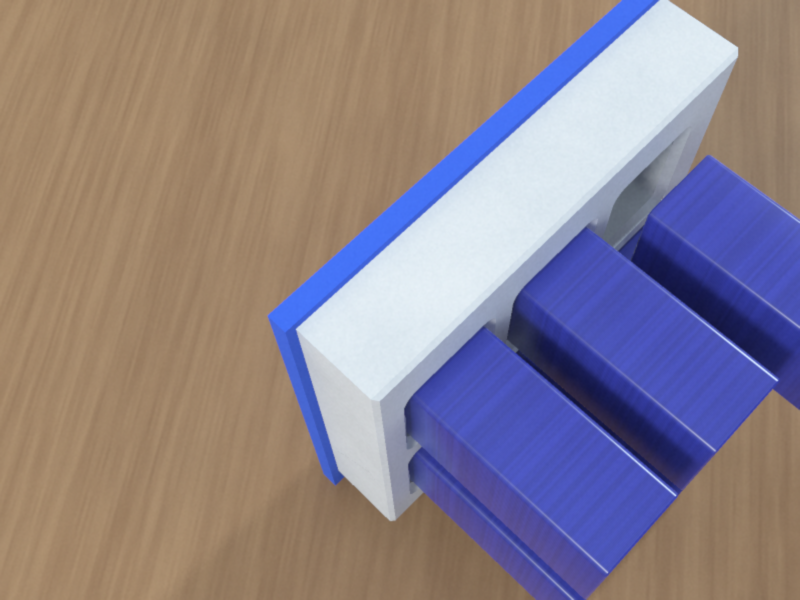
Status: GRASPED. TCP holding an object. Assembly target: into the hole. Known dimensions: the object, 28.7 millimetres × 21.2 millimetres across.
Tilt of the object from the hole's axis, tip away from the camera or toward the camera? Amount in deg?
0 degrees

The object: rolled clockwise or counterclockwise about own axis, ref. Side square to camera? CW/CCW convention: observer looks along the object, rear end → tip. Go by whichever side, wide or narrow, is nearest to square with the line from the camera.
clockwise

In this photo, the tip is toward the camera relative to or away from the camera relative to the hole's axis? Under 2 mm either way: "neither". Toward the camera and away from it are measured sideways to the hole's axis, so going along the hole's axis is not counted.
neither

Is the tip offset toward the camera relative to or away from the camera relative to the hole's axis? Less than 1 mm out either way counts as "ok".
ok

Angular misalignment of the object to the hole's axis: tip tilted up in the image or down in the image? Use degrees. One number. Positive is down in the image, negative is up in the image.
0

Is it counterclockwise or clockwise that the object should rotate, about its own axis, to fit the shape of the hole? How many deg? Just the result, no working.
0 degrees

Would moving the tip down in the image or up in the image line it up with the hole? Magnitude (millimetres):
0.3 mm down
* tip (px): (665, 215)
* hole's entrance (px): (641, 198)
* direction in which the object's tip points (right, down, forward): [-0.71, -0.63, 0.31]
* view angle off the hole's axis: 78 degrees
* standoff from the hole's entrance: 6.7 mm
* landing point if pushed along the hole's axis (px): (641, 197)
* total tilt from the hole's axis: 0 degrees
